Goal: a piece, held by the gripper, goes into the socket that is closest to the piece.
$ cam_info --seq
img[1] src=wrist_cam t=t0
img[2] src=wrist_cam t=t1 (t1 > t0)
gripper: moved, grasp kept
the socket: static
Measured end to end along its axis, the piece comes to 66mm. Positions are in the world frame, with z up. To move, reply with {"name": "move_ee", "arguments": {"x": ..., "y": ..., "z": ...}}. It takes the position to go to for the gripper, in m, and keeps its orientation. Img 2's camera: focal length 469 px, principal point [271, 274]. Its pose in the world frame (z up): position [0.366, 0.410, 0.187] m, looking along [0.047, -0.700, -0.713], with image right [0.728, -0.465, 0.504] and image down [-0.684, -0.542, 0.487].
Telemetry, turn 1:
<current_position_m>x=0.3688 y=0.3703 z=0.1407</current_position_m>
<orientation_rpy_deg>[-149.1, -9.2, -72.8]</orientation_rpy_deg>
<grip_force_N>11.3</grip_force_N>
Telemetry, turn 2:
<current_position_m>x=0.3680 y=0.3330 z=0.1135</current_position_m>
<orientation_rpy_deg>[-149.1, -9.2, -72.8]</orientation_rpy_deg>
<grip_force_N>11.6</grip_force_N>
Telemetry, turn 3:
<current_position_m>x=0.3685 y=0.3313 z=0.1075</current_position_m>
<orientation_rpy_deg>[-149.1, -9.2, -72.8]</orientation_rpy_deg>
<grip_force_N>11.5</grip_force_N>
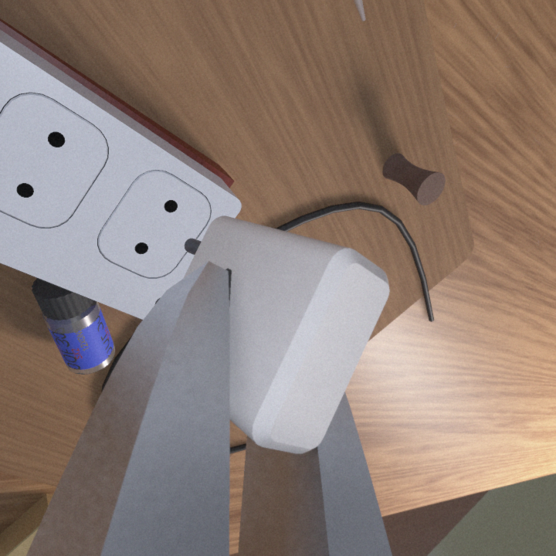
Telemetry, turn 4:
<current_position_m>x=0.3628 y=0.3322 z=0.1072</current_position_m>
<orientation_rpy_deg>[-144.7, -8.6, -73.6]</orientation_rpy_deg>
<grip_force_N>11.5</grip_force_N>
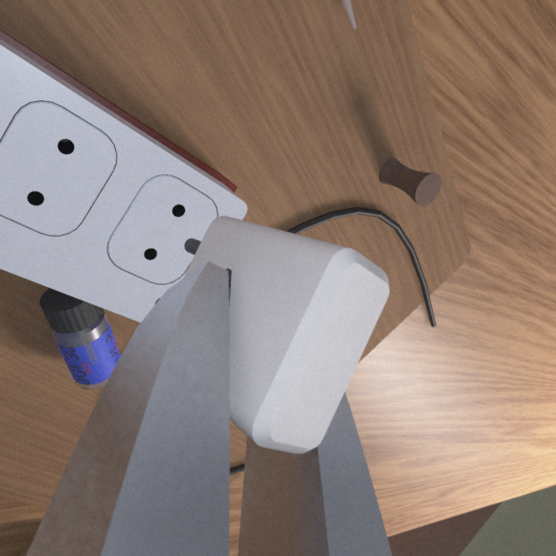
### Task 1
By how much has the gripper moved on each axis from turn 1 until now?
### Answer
x=-0.0060 y=-0.0381 z=-0.0335

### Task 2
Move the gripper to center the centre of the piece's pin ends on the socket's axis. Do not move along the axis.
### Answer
{"name": "move_ee", "arguments": {"x": 0.3653, "y": 0.3281, "z": 0.1079}}

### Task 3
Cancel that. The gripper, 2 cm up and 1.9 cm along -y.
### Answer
{"name": "move_ee", "arguments": {"x": 0.3628, "y": 0.3132, "z": 0.1272}}
